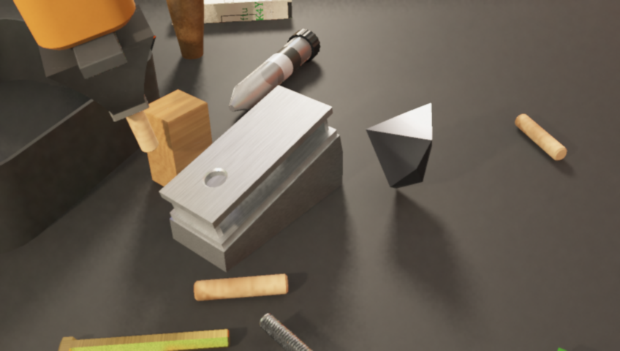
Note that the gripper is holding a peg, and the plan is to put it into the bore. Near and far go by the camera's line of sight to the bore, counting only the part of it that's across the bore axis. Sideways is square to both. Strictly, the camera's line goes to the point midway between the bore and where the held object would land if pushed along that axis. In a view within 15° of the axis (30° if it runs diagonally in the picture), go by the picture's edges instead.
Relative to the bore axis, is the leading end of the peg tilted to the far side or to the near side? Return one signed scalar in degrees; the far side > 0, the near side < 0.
-3
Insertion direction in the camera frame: [0.17, 0.68, 0.72]
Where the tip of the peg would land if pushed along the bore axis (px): (153, 153)

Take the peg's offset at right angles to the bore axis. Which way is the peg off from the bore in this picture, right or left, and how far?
Left, 24 mm

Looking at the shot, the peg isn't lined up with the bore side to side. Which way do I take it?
Right
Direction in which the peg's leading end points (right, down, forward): [0.18, 0.71, 0.68]
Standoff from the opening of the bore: 5 mm
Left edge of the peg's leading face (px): (144, 150)
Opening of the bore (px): (215, 177)
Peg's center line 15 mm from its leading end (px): (140, 126)
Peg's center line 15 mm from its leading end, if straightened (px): (141, 127)

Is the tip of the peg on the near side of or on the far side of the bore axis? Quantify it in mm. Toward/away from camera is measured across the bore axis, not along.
37 mm to the far side

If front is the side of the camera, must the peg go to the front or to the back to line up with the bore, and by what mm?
To the front, 37 mm.
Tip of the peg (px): (150, 147)
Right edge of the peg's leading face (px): (157, 144)
